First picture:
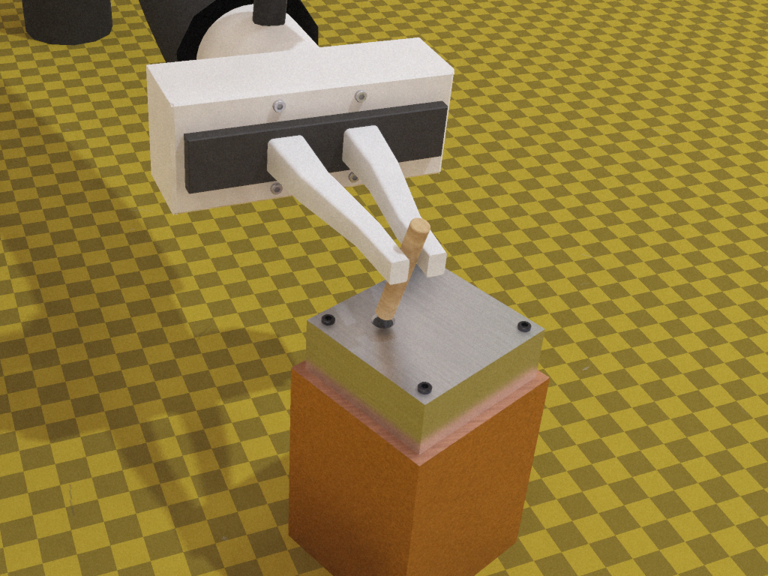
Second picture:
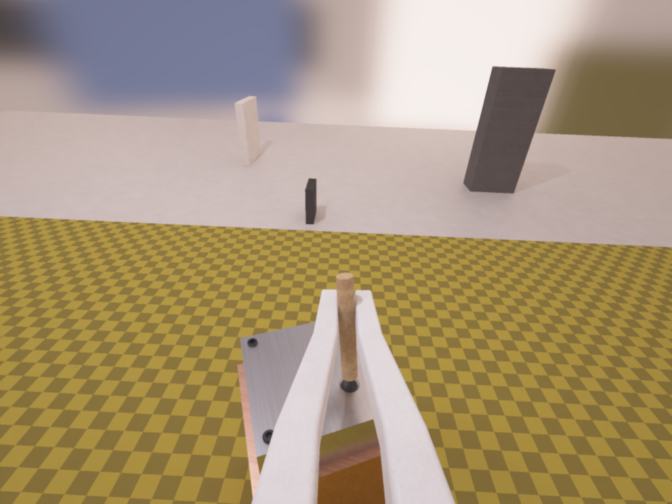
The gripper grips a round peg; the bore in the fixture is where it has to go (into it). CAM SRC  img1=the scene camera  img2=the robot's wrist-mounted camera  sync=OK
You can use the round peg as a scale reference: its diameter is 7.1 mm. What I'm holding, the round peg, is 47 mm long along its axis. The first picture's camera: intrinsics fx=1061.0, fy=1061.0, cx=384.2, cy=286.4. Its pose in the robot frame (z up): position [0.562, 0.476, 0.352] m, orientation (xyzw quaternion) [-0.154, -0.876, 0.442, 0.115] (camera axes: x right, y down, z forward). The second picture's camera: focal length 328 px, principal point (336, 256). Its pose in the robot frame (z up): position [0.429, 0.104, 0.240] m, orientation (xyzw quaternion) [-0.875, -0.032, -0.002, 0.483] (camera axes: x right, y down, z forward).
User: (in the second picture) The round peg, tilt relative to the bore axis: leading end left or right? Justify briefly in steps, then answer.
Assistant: Leading end at (349, 376)
30 mm back along its center line: (346, 313)
If it were straight, that would be at (354, 326)
The difference has a component of 8.7 px left
At about 2.52 px/mm, that's 8.7 / 2.52 = 3.5 mm
Its upper end leans asin(3.5 / 30) = 7° that way, so its leading end points right
Answer: Right
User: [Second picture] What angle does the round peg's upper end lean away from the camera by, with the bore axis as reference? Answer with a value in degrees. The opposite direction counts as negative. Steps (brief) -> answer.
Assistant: If it were straight, the round peg would be seen about 38° from end-on
It's seen about 53° from end-on
Its upper end leans 53 - 38 = 15° farther from the camera, so its leading end points closer to the camera
Answer: +15
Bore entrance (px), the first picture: (383, 320)
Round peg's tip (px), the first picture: (384, 313)
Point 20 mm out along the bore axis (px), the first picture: (386, 276)
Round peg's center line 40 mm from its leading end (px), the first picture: (415, 238)
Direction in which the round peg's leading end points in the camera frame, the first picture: [-0.25, 0.64, 0.72]
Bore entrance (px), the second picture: (349, 384)
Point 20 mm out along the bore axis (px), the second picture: (352, 352)
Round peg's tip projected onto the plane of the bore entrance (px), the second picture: (349, 382)
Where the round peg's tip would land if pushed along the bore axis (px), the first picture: (384, 321)
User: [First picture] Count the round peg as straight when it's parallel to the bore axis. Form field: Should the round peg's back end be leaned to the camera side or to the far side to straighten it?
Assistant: The back end should be leaned 12° to the far side.
